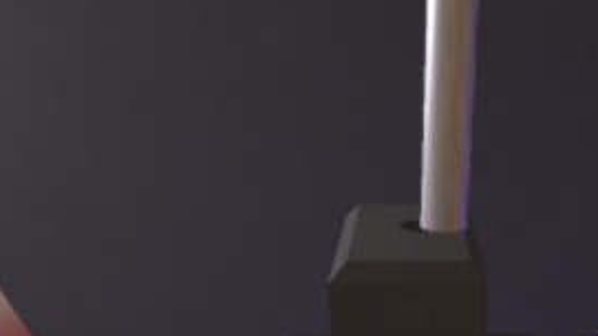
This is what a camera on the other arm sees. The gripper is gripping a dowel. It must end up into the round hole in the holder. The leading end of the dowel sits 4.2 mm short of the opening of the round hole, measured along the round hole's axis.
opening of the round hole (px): (422, 225)
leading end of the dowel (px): (443, 226)
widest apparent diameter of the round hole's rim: 46 px
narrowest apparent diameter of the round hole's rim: 12 px
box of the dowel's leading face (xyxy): [420, 220, 466, 232]
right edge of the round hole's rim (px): (445, 225)
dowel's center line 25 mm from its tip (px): (452, 21)
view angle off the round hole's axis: 75°
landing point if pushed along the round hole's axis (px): (442, 256)
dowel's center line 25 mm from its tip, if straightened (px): (447, 21)
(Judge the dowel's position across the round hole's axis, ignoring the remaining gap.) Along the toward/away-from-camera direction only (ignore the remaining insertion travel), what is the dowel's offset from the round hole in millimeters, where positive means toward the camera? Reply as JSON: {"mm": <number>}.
{"mm": 15.9}
